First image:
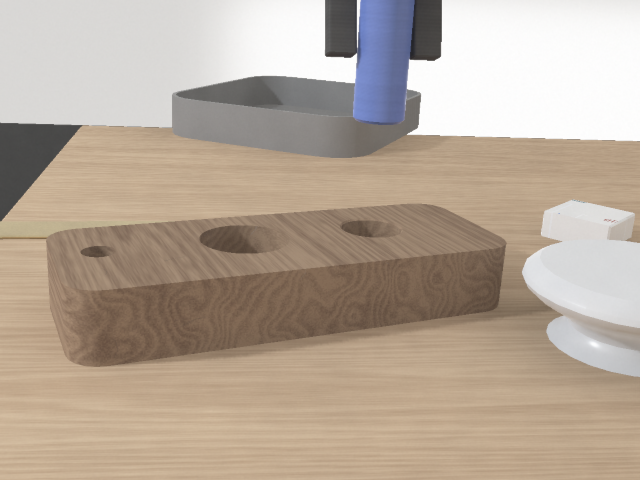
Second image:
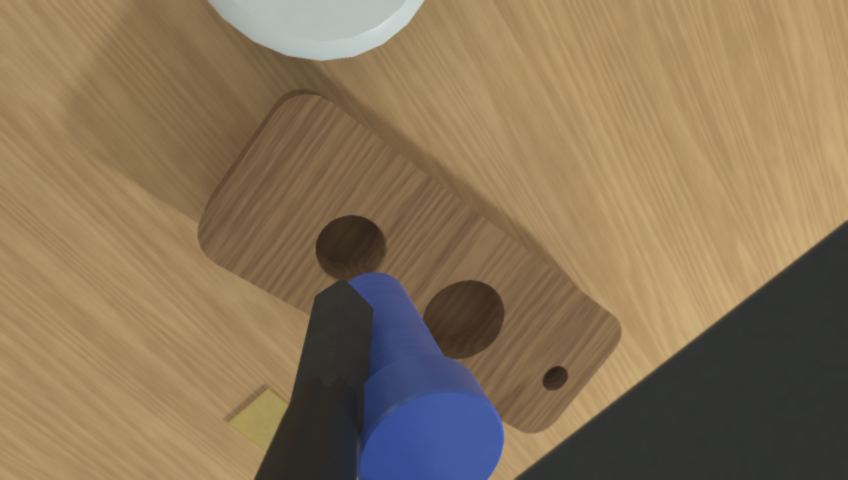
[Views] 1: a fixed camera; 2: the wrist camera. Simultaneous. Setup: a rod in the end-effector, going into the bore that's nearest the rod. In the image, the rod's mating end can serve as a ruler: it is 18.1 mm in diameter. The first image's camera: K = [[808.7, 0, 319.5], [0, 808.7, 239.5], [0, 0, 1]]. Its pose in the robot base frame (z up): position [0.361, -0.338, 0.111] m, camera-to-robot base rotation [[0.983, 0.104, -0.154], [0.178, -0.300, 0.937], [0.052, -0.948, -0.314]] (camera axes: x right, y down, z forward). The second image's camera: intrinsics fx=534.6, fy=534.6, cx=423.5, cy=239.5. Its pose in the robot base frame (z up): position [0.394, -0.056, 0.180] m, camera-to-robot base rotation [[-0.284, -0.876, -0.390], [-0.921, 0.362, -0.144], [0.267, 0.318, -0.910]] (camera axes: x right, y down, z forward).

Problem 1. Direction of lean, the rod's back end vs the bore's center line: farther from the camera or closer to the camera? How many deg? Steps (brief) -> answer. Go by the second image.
If it were straight, the rod would be seen about 28° from end-on
It's seen about 28° from end-on
Its back end leans 28 - 28 = 0°
Answer: 0°

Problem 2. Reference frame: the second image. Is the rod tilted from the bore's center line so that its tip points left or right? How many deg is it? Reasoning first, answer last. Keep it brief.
Tip at (371,304)
50 mm back along its center line: (426,438)
If it were straight, that would be at (426,438)
The difference has a component of 0.0 px right
At about 6.32 px/mm, that's 0.0 / 6.32 = 0.0 mm
Its back end leans asin(0.0 / 50) = 0° that way
Answer: 0°
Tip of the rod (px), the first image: (378,120)
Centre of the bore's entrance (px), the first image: (371,227)
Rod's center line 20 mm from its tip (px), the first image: (382,62)
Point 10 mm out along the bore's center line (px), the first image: (373,201)
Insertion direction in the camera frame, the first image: [-0.05, 0.95, 0.31]
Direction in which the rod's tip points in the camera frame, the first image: [-0.05, 0.95, 0.31]
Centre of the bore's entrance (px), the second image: (350,249)
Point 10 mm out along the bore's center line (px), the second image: (355,260)
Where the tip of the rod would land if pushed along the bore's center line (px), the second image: (348,251)
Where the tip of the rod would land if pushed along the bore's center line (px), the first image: (370,226)
